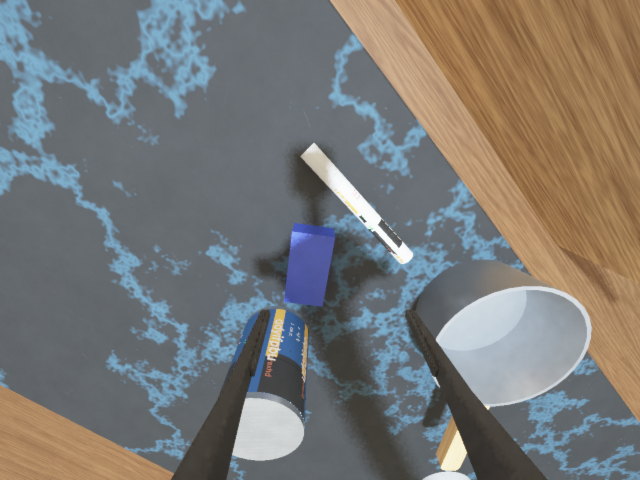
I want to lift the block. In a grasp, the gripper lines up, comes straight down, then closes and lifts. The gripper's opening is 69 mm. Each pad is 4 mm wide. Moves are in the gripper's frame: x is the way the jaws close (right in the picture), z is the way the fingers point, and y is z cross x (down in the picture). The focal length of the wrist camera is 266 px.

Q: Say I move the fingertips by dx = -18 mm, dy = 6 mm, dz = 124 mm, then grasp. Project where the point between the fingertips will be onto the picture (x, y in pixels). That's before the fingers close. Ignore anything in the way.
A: [309, 235]

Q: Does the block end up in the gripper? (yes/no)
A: yes
